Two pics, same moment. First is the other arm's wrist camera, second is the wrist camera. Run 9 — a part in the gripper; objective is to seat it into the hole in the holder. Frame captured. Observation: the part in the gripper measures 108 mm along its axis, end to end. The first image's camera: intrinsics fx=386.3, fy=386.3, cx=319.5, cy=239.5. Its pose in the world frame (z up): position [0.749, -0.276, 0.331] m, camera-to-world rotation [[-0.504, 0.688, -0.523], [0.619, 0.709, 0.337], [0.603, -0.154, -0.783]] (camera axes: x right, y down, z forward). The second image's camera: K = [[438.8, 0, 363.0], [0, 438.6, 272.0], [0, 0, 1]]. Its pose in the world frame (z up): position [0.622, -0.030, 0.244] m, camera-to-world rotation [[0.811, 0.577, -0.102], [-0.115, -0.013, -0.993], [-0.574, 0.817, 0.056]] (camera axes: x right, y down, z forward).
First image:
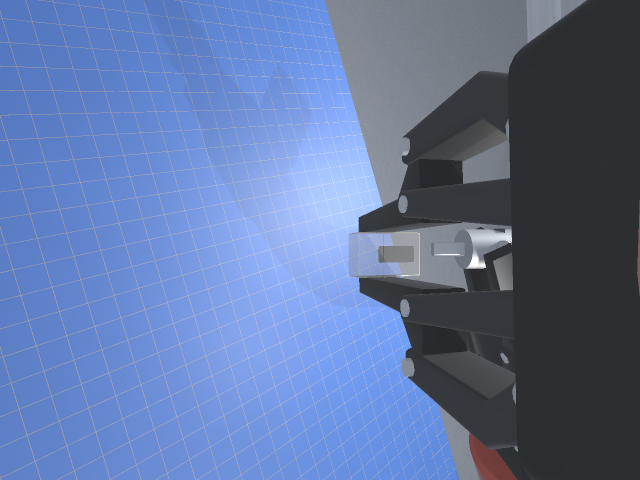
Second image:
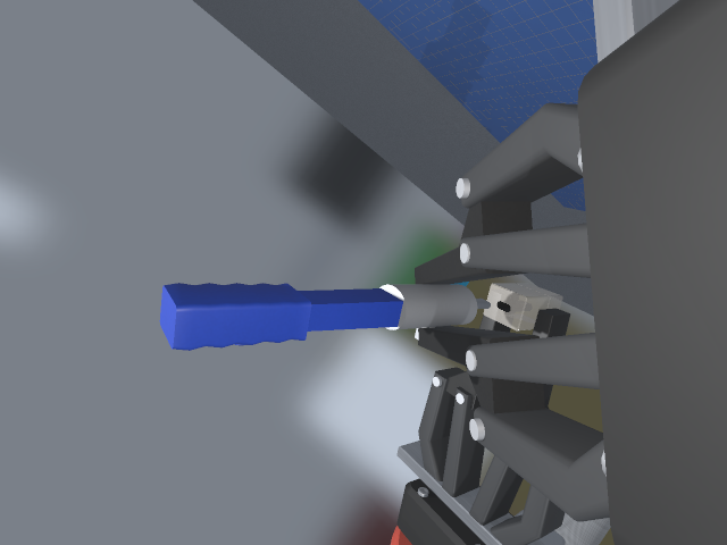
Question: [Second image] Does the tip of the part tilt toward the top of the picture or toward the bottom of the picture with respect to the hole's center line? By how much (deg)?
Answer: 0°

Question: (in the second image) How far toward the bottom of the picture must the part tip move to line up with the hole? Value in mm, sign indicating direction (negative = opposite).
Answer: 1.5

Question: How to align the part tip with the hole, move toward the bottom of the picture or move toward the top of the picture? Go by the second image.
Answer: down

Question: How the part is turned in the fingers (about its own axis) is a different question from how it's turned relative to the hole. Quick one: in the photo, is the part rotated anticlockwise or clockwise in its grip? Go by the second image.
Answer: It's rotated clockwise in its grip.

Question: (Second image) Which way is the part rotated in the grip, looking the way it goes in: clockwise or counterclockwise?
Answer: clockwise

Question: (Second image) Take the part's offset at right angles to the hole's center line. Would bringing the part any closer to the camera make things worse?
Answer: No

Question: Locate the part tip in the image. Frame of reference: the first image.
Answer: [432, 249]

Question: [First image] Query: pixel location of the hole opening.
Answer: [412, 254]

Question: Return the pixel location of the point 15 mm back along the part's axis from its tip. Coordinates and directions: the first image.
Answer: [466, 248]

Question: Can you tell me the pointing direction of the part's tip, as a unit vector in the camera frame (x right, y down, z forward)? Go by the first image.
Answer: [-0.98, 0.01, -0.21]

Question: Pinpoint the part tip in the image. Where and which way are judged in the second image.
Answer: [484, 303]

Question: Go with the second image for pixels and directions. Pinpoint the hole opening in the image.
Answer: [503, 306]

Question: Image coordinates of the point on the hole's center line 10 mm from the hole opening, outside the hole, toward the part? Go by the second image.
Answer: [486, 307]

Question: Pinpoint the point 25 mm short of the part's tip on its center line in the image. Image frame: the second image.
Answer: [435, 305]

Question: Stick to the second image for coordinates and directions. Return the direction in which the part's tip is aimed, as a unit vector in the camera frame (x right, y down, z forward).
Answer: [0.81, 0.02, 0.58]

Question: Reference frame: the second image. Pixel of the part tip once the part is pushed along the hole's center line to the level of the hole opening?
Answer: [500, 302]

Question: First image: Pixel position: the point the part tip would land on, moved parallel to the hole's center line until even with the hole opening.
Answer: [411, 249]
